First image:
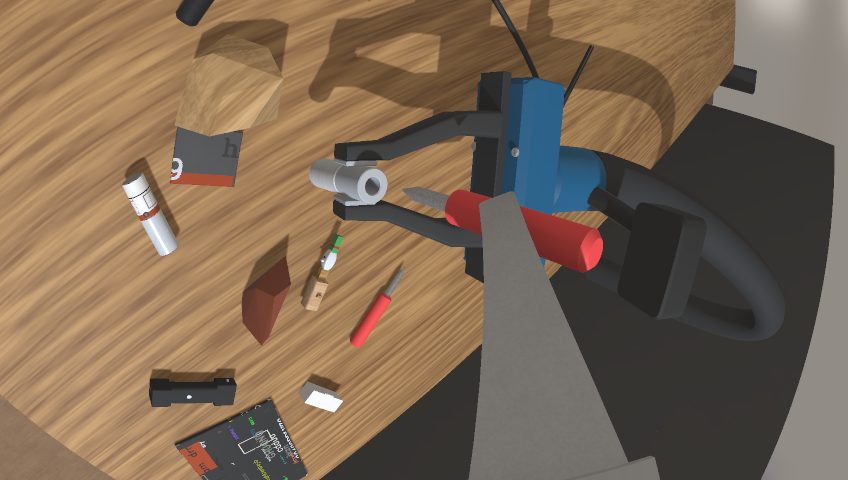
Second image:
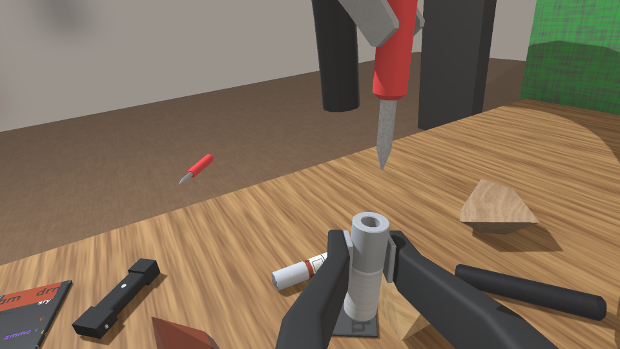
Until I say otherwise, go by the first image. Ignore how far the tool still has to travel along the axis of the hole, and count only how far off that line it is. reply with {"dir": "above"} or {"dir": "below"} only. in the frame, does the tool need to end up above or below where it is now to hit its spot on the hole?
{"dir": "below"}

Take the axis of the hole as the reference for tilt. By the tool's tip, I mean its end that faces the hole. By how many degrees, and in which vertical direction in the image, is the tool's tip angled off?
2° up

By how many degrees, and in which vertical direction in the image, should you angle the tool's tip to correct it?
2° down

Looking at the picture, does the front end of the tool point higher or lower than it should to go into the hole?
higher

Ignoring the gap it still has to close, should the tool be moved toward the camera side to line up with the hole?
No

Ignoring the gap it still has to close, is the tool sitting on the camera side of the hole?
Yes

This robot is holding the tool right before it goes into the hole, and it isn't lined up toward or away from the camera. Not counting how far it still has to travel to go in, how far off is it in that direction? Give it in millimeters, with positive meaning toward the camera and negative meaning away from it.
+2 mm
